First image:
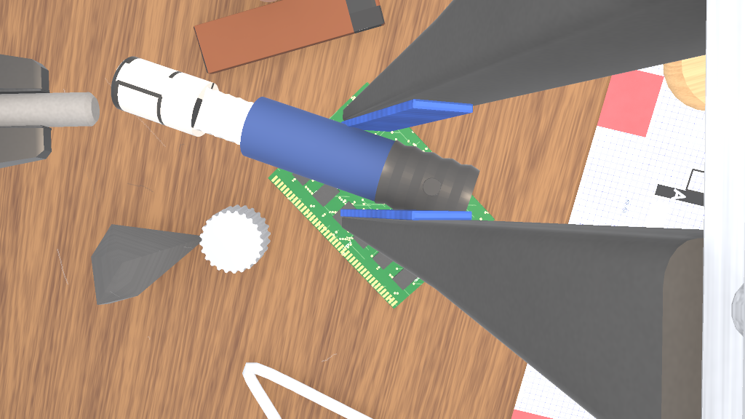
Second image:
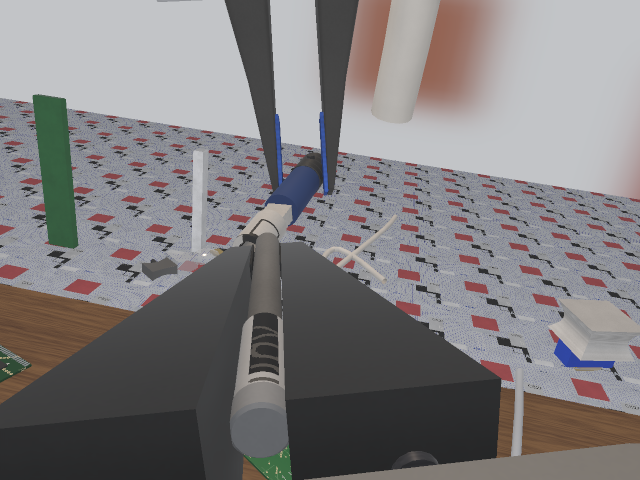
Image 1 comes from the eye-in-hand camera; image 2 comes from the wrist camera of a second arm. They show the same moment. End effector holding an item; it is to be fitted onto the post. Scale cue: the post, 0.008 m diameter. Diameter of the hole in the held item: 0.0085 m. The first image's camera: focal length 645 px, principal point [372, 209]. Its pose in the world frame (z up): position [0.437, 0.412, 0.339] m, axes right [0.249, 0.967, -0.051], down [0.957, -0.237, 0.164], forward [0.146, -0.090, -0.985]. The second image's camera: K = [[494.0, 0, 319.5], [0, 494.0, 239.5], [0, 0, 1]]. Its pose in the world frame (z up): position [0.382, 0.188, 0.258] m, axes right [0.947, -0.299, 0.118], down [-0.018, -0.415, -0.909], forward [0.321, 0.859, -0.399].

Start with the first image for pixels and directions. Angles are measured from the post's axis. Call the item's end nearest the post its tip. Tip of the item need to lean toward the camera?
Yes
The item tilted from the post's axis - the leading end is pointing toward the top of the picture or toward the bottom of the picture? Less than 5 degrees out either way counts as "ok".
Up
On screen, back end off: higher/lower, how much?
Lower, 18.7°
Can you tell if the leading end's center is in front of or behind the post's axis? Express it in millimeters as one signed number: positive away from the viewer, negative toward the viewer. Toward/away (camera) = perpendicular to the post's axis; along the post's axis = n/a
6.0
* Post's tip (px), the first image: [95, 109]
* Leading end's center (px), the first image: [127, 83]
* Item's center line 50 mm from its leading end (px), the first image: [314, 147]
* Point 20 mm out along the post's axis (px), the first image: [180, 107]
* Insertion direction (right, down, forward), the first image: [-1.00, 0.04, -0.08]
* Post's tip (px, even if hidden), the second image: [267, 242]
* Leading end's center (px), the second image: [249, 251]
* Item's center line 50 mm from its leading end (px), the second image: [292, 196]
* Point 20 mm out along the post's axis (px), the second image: [268, 227]
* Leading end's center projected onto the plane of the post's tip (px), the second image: [248, 257]
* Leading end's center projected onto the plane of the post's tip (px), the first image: [101, 83]
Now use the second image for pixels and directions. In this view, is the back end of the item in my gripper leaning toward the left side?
No
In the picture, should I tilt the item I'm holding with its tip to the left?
No
